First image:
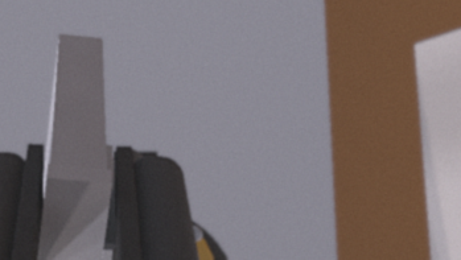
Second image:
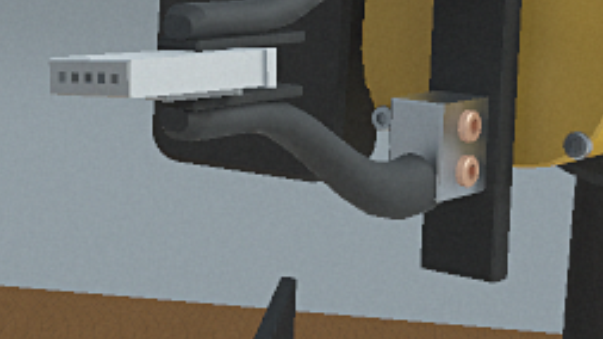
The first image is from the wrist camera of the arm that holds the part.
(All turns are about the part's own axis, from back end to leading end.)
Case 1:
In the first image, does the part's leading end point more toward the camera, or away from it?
Away
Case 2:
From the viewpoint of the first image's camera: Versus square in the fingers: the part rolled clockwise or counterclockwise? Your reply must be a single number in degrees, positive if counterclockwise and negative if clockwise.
-5
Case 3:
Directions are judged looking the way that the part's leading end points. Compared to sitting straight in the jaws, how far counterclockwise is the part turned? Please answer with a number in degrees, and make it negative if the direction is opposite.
-5
